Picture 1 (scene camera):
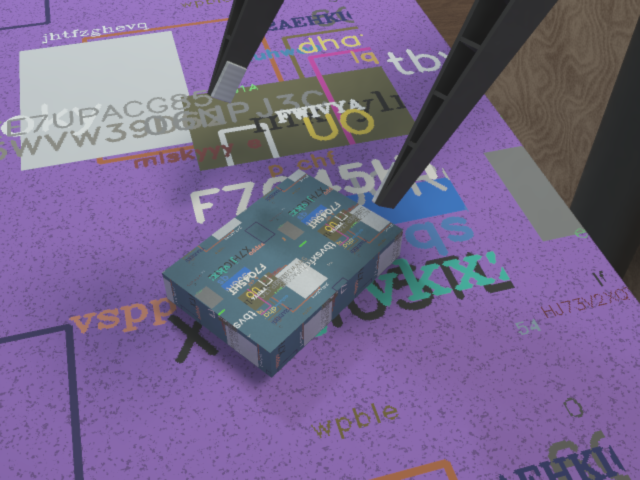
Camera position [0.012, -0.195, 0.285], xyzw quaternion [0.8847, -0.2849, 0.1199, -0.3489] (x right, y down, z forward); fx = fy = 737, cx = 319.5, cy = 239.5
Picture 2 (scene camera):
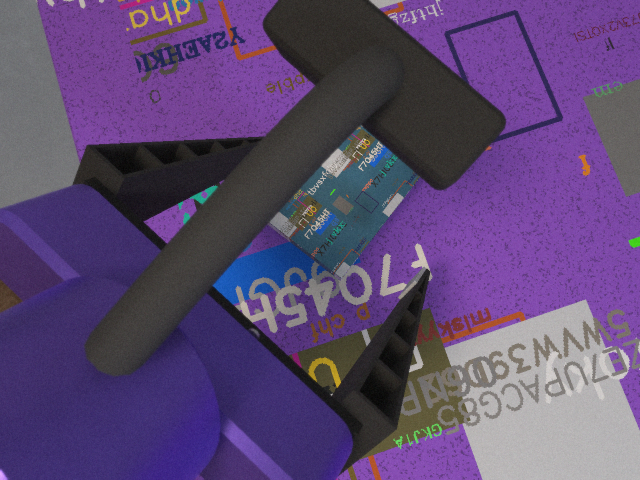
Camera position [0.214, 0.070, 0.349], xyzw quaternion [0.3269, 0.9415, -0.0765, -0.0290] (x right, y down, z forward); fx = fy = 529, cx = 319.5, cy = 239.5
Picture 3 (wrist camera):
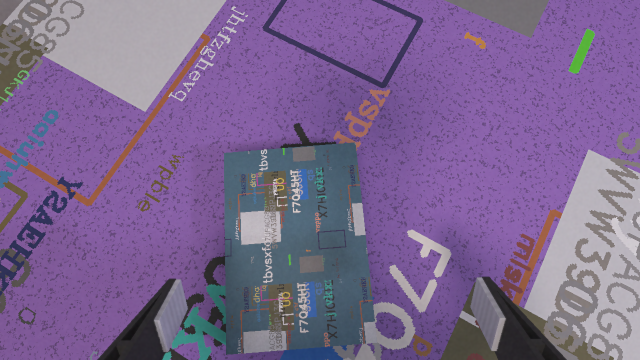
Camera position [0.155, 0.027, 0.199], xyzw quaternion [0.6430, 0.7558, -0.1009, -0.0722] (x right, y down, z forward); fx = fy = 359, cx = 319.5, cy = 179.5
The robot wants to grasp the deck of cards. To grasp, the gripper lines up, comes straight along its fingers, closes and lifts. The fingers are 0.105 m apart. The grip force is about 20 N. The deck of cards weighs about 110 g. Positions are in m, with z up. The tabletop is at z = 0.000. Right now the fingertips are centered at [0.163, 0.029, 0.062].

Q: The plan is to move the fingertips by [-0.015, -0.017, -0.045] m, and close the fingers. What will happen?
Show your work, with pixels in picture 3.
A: Open fingertips: [194, 250] and [404, 249]
Their height above the table: 0.017 m
Way in: clear.
The fingers overlap it by 0.010 m from their tips.
Width at the pads: 0.070 m
Once gripped, the pads press on it about 5° from head-on.
Weight: about 110 g
Center of mass: [296, 242]
The pads can hold that.
Answer: It's held firmly, and lifts cleanly.

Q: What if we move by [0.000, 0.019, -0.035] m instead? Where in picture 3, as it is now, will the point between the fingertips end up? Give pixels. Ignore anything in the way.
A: [368, 295]

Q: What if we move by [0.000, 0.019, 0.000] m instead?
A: [380, 302]

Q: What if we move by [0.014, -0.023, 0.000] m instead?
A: [258, 322]
